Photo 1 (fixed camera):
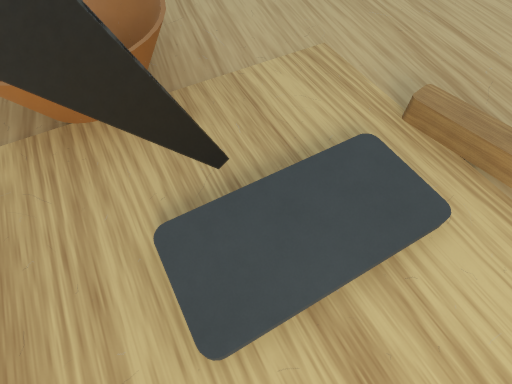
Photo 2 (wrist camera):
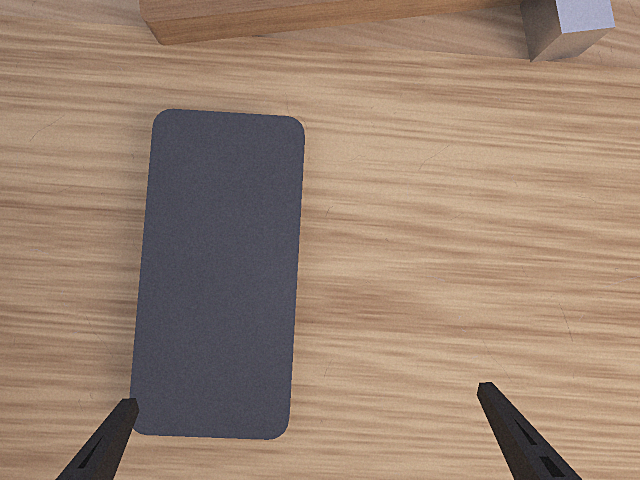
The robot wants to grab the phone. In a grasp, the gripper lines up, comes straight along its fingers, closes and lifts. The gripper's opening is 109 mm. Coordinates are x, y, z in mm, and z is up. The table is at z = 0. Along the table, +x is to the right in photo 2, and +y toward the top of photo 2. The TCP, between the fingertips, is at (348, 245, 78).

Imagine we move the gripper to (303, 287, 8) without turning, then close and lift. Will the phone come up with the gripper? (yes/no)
yes
